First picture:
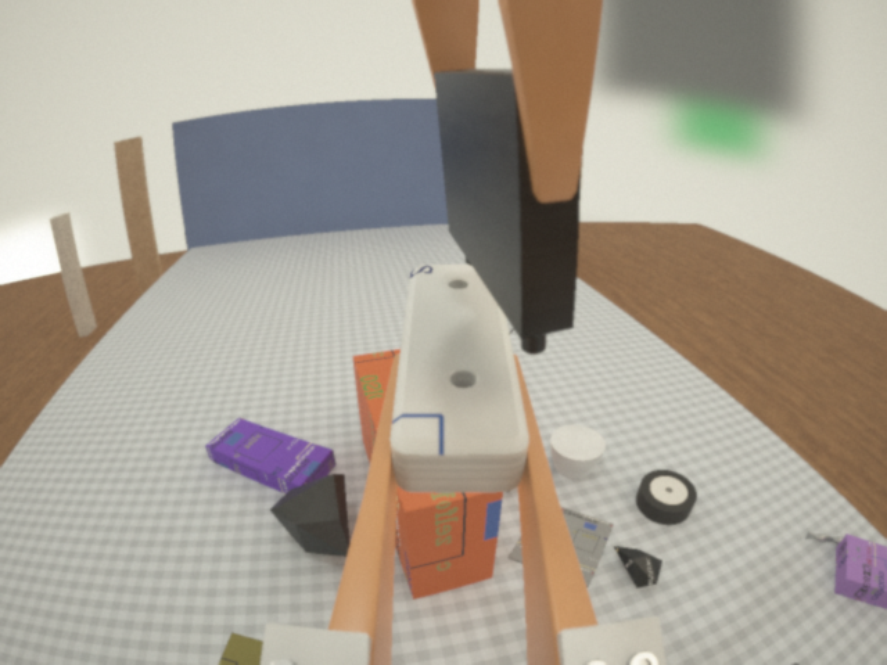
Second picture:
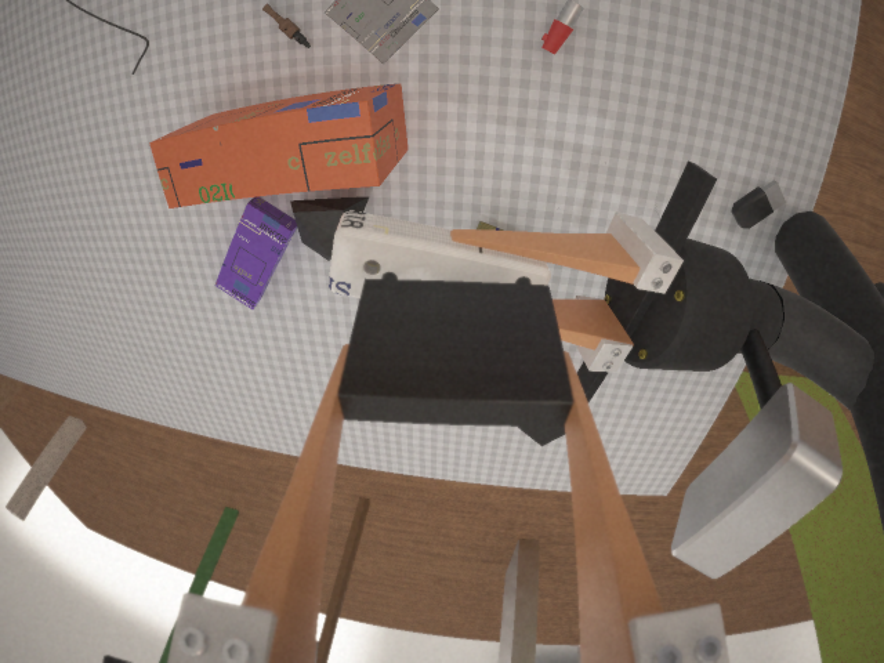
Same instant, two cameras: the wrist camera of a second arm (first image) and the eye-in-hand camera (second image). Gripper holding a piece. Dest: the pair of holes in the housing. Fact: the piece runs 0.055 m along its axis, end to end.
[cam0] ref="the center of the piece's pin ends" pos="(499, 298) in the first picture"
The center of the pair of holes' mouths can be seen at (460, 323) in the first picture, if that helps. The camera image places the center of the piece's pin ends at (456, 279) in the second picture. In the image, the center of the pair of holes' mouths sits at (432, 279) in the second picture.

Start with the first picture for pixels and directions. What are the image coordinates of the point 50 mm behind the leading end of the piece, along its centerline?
(489, 90)
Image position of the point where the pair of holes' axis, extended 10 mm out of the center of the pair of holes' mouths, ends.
(461, 291)
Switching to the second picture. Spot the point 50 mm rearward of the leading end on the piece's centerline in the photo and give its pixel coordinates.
(455, 399)
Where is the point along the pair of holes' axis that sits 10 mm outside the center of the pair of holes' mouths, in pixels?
(432, 295)
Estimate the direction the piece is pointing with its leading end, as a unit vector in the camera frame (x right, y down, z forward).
[0.03, -0.70, 0.72]
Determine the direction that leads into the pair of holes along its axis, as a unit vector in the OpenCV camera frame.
[-0.02, -0.64, 0.77]
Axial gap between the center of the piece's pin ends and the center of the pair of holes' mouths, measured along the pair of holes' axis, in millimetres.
11.5 mm
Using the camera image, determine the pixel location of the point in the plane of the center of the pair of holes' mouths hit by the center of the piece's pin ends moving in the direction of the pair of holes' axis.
(455, 261)
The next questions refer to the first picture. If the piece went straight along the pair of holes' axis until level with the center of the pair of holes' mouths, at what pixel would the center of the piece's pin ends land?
(496, 336)
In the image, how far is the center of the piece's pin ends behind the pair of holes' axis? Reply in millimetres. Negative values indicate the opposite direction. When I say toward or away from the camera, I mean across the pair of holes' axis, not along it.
-5.1
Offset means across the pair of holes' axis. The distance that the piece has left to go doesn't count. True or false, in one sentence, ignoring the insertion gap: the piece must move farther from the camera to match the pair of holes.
True, it must move farther from the camera.
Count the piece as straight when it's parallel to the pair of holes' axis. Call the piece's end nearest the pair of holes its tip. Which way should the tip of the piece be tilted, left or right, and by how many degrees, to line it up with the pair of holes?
Left, 5 degrees
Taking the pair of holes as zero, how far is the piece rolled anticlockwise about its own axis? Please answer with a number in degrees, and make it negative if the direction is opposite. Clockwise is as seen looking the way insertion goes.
13
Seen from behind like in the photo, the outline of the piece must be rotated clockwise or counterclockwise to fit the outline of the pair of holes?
clockwise
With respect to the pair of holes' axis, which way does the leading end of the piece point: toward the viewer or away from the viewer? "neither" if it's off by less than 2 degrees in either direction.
neither
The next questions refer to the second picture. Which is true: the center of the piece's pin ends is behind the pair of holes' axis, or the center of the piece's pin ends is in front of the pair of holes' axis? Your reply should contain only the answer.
In front
